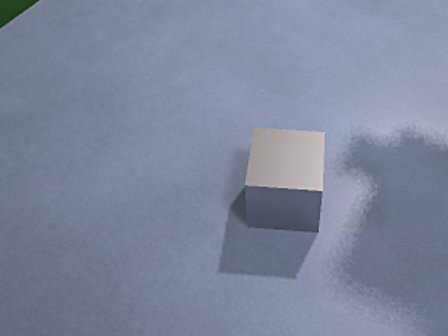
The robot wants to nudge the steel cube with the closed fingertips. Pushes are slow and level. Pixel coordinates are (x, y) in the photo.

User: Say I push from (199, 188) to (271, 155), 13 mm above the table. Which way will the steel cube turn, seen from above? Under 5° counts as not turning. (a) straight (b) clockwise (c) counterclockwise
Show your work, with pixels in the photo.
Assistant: In the photo, it goes mostly right.
The center of mass is at (286, 179).
The push's line passes above the center of mass.
Pushing right, above the center of mass, turns it clockwise.
Answer: b
